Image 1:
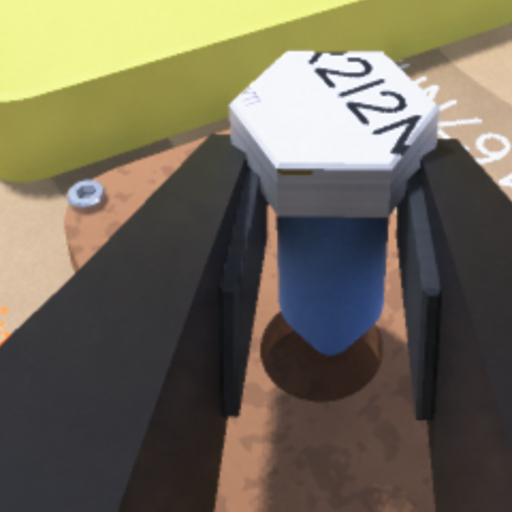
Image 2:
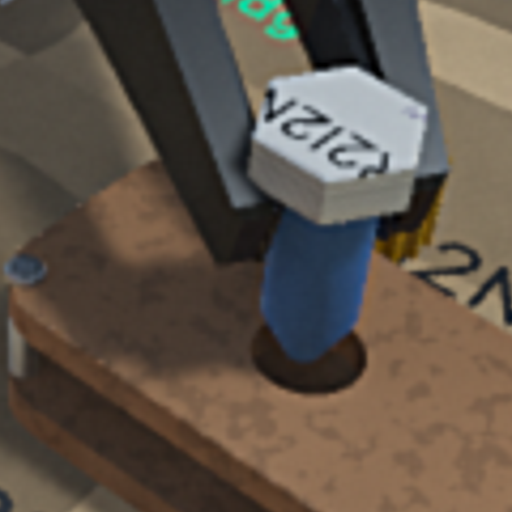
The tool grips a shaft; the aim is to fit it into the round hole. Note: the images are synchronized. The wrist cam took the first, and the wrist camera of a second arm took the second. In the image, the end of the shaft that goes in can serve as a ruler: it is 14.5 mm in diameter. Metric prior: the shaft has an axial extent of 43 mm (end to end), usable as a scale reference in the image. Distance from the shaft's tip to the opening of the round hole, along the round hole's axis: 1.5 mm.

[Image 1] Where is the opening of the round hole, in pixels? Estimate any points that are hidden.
(321, 346)
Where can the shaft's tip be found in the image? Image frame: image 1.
(330, 338)
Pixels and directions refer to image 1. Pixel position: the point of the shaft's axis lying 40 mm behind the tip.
(334, 122)
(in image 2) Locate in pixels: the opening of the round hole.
(308, 353)
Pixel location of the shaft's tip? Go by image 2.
(302, 349)
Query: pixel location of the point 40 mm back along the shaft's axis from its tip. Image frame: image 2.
(338, 138)
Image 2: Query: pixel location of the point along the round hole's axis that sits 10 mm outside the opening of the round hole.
(317, 305)
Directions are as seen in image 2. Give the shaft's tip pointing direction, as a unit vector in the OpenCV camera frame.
[-0.06, 0.62, 0.78]
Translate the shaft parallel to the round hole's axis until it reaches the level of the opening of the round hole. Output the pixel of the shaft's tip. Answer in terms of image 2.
(301, 356)
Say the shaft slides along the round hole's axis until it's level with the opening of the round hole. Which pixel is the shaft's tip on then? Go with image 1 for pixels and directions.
(330, 345)
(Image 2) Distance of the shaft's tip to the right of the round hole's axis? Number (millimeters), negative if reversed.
-1.0
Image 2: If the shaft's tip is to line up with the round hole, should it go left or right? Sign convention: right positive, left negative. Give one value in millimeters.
1.0
